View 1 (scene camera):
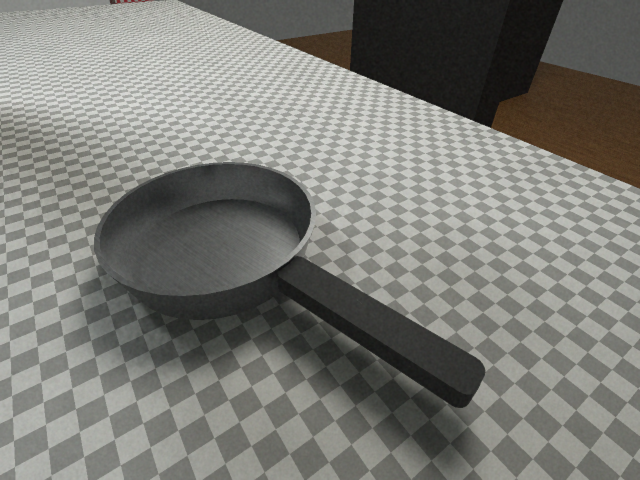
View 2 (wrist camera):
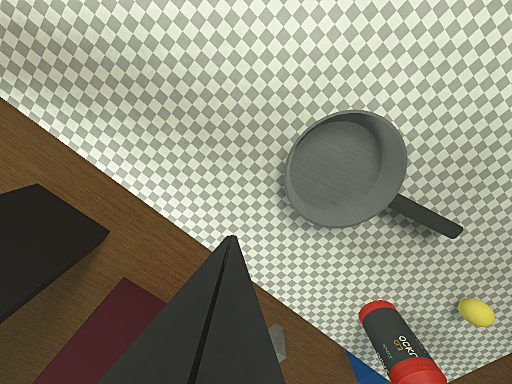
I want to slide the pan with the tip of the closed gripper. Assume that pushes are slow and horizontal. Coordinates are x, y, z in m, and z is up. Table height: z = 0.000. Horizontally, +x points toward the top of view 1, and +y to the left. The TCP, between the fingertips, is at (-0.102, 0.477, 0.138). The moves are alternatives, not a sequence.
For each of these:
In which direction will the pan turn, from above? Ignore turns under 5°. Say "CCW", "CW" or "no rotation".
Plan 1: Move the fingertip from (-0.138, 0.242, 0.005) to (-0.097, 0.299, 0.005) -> CCW
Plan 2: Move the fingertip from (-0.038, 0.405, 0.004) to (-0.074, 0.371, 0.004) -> no rotation
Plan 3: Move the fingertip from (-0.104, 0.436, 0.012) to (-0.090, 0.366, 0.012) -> CW
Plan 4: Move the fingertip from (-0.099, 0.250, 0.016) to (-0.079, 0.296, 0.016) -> CCW
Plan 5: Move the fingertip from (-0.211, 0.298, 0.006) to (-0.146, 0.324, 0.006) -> no rotation
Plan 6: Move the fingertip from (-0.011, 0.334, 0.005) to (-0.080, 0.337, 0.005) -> no rotation
